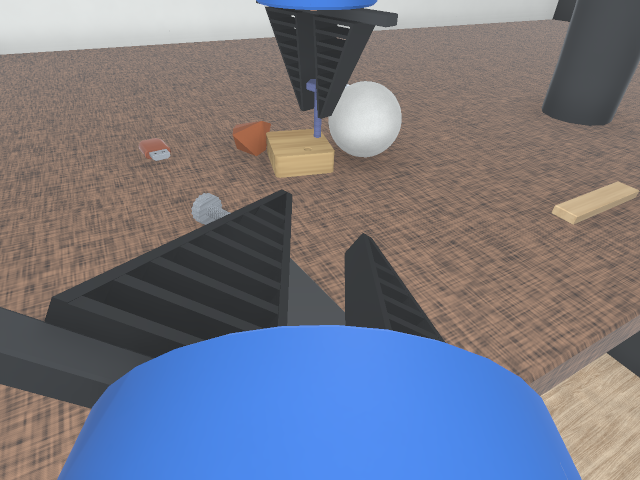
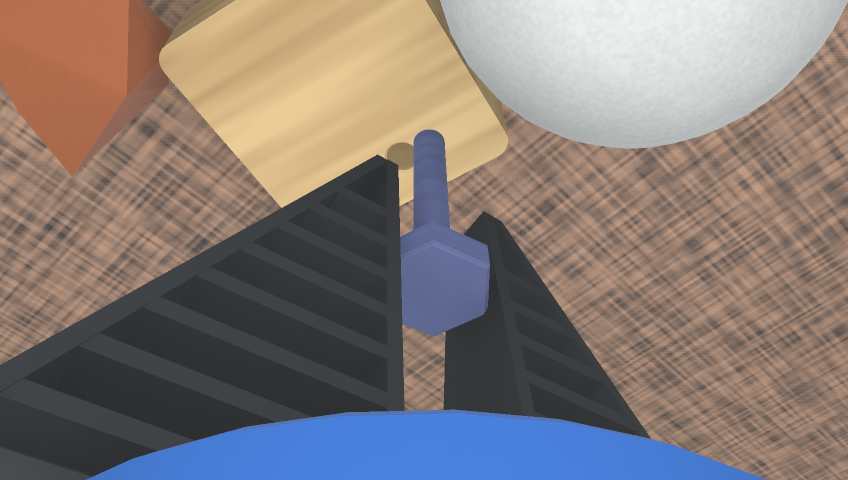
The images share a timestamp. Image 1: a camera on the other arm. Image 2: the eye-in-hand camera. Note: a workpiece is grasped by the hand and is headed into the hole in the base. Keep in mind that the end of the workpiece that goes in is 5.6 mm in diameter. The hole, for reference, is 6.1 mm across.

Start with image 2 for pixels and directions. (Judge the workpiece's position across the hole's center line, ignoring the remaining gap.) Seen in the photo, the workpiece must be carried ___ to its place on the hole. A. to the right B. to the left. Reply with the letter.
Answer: B

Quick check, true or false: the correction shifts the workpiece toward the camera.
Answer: False
